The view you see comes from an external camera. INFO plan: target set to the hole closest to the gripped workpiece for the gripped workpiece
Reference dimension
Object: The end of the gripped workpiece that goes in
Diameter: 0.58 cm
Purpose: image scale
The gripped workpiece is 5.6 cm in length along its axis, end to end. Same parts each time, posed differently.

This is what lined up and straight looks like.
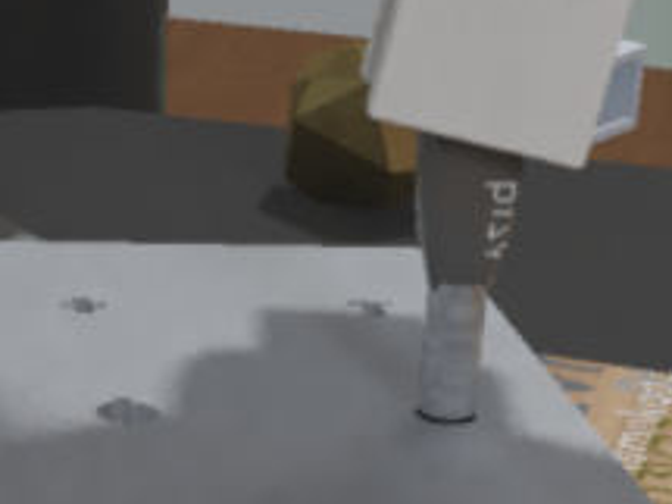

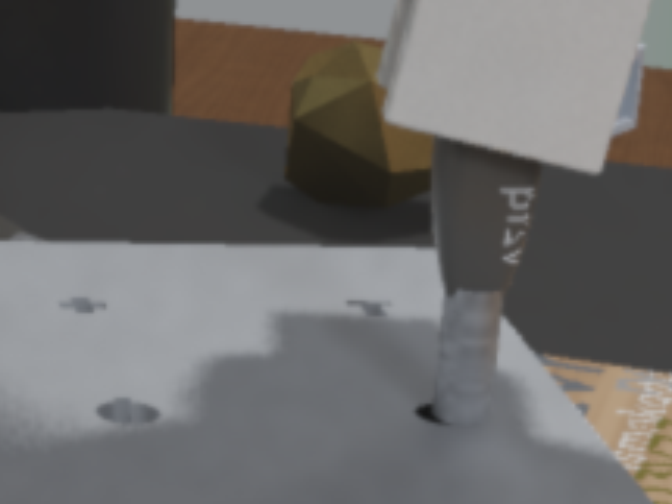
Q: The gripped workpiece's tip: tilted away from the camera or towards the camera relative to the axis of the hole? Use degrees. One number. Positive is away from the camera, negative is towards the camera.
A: 0
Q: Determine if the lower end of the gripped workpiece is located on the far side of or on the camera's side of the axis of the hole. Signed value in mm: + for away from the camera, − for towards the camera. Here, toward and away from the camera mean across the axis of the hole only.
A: -1
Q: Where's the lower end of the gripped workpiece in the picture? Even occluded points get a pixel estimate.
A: [461, 415]
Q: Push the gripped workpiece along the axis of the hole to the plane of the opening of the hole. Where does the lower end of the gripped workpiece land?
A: [461, 418]
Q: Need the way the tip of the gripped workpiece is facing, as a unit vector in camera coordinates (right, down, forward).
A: [-0.08, 0.94, 0.32]

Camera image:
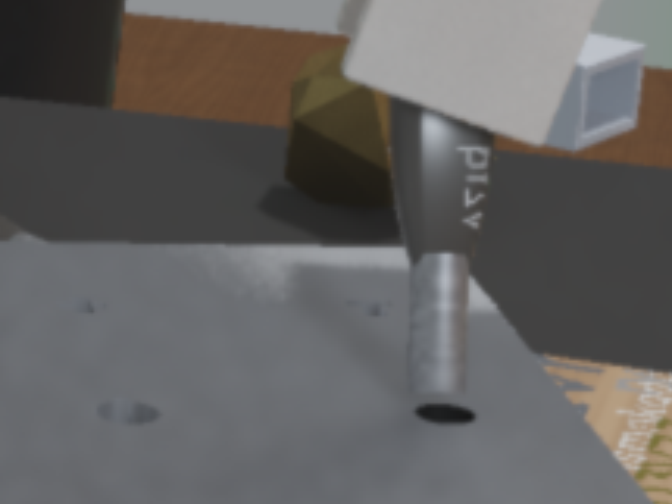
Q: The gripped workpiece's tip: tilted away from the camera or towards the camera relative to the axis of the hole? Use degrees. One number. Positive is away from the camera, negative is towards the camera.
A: -19
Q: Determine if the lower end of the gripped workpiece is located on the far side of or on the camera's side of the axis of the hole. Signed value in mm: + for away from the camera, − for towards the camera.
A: 1
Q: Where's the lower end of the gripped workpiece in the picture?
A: [437, 393]
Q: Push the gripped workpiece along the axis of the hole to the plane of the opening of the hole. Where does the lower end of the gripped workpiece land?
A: [435, 409]
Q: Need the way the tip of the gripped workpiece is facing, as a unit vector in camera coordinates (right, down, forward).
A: [-0.02, 1.00, -0.01]

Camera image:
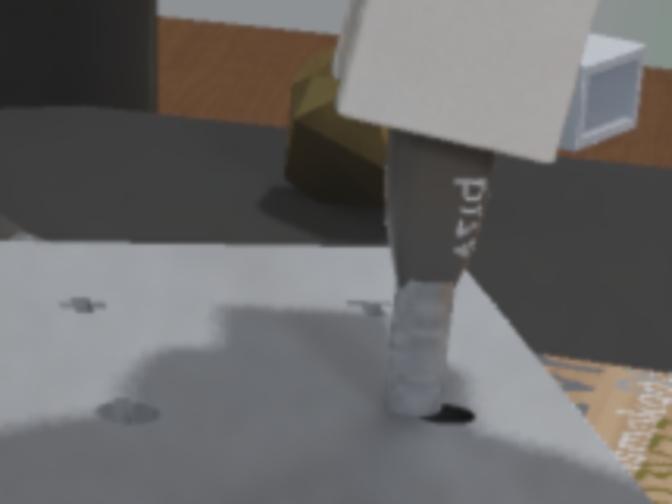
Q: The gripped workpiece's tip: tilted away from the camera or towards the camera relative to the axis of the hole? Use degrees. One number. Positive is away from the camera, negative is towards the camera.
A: 0
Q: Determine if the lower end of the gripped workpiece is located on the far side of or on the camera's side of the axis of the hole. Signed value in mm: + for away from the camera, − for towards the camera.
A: 0
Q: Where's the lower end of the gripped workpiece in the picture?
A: [411, 406]
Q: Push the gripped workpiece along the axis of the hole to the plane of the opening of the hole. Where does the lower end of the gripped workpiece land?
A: [411, 412]
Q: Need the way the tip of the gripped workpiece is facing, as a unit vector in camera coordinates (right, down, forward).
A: [-0.10, 0.94, 0.32]

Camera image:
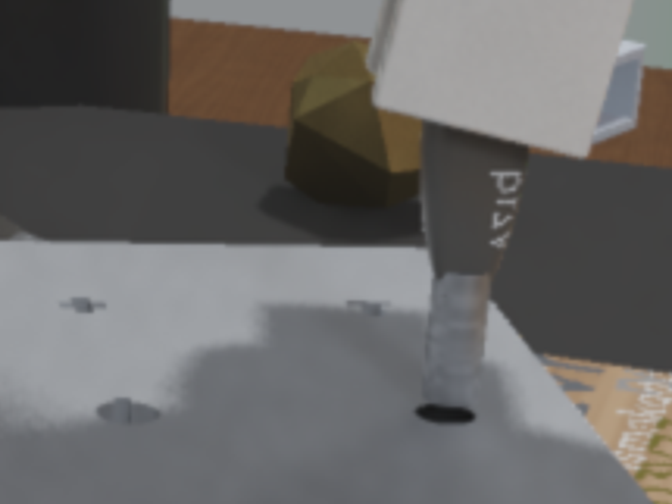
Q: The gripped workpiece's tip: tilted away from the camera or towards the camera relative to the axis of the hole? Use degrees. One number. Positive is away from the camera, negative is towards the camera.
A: 0
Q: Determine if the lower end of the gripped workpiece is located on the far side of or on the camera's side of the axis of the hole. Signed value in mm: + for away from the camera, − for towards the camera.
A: 2
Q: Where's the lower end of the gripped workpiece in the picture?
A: [450, 397]
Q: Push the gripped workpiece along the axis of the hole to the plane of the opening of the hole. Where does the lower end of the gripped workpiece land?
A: [449, 407]
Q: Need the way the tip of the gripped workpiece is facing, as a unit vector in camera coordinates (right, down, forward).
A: [-0.08, 0.94, 0.33]

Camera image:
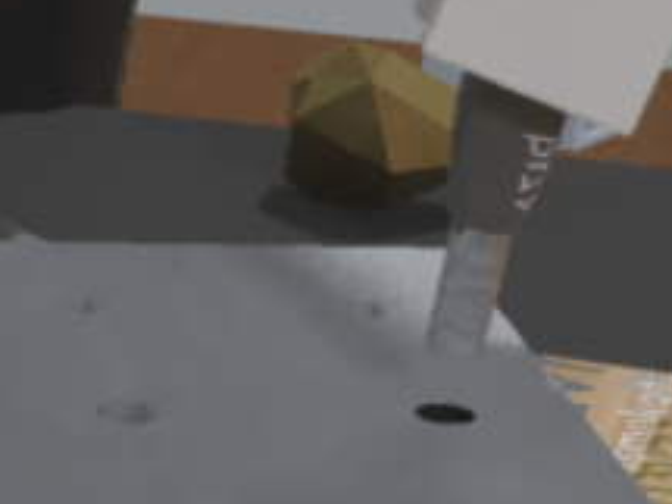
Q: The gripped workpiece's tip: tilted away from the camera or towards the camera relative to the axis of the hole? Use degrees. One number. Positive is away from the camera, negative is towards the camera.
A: 5
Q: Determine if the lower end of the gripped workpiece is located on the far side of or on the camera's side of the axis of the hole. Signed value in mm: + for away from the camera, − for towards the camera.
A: -1
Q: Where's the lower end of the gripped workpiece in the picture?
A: [453, 350]
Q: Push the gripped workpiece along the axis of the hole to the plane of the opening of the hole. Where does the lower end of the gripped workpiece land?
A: [446, 418]
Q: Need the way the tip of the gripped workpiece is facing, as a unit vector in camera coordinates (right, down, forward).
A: [-0.20, 0.89, 0.41]
